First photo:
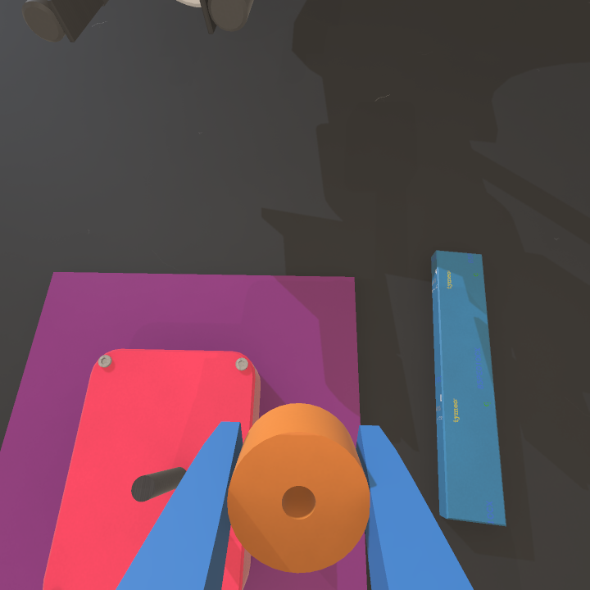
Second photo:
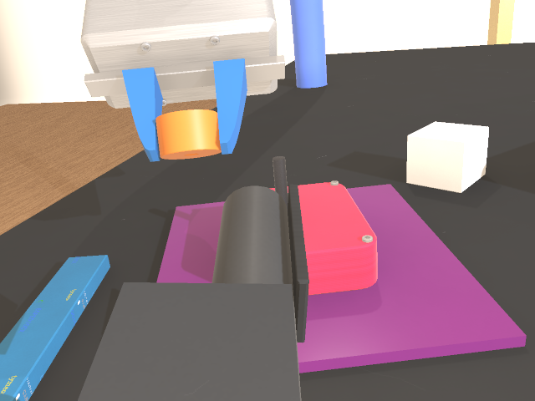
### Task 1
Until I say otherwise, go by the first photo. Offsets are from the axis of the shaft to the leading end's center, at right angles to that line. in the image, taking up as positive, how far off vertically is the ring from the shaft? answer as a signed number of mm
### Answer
+7.7 mm
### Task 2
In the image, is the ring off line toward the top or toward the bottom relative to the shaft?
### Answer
Toward the top
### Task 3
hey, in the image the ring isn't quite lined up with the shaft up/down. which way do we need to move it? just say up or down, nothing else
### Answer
down
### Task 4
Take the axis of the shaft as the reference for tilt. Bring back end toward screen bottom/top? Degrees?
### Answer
Toward screen top, 23°
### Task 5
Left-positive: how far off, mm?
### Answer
-43.0 mm
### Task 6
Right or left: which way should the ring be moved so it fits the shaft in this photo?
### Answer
left
